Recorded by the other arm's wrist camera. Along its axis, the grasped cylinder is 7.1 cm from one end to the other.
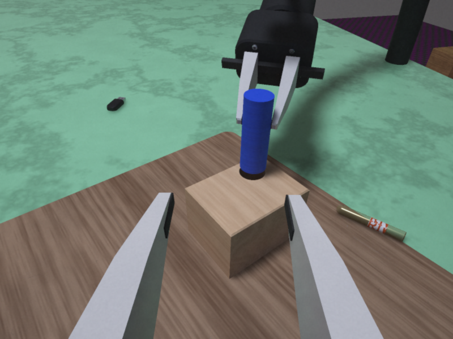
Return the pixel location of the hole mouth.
(252, 171)

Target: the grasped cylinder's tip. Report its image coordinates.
(252, 165)

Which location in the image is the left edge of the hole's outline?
(239, 170)

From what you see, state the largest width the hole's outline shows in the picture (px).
26

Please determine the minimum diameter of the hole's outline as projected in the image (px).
16

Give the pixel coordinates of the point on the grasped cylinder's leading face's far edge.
(253, 158)

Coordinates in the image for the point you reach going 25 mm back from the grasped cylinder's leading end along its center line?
(254, 143)

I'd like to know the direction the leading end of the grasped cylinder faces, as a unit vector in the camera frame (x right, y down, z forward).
[-0.02, 0.79, 0.62]

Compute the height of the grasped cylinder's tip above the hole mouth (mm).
7

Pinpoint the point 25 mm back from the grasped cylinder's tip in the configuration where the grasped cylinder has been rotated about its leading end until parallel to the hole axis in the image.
(254, 143)

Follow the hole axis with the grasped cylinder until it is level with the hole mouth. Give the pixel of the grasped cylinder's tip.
(252, 171)

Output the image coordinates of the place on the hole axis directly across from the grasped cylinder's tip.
(252, 166)

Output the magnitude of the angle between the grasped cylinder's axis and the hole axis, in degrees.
0
